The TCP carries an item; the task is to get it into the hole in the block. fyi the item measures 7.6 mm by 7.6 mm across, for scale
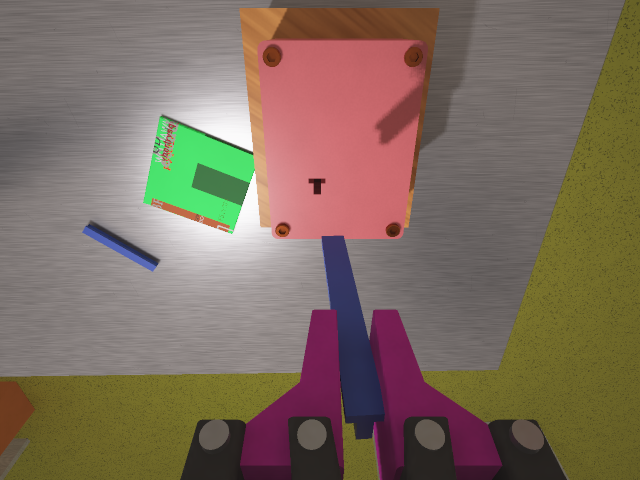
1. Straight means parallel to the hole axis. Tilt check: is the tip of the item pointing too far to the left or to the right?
left

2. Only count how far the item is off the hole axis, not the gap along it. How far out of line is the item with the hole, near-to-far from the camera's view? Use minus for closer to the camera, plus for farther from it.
+2.5 mm

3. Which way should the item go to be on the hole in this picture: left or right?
left

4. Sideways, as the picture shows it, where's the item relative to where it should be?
Too far right
